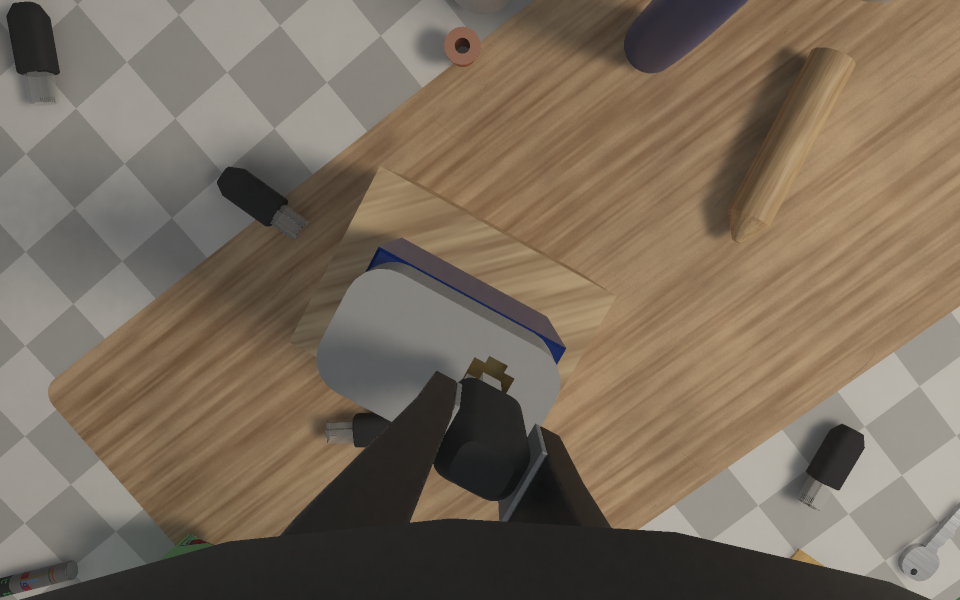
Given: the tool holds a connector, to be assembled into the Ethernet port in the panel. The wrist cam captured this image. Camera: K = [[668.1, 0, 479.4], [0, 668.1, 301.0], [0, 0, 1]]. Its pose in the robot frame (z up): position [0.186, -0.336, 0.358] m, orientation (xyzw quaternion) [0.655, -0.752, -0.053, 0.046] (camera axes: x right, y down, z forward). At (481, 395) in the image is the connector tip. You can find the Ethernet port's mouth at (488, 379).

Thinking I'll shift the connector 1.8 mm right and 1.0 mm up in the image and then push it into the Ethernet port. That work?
Yes. It's already straight, so go ahead.
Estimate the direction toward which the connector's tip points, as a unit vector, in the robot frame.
[0.00, 0.00, -1.00]
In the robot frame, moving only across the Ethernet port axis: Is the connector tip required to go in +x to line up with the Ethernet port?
yes
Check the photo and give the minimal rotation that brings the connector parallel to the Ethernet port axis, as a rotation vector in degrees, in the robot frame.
[0, 0, 0]
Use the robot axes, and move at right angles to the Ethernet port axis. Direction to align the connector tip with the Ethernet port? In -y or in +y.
-y
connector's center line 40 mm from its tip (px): (481, 453)
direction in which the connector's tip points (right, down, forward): [0.00, -0.14, 0.99]
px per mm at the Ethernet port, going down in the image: 3.6
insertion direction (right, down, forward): [0.00, -0.14, 0.99]
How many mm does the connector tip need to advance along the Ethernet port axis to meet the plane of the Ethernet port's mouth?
Hard to tell from nearly end-on: about 0 to 19 mm. A side view would help.
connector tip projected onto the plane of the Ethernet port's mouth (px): (481, 383)
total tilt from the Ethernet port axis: 0°
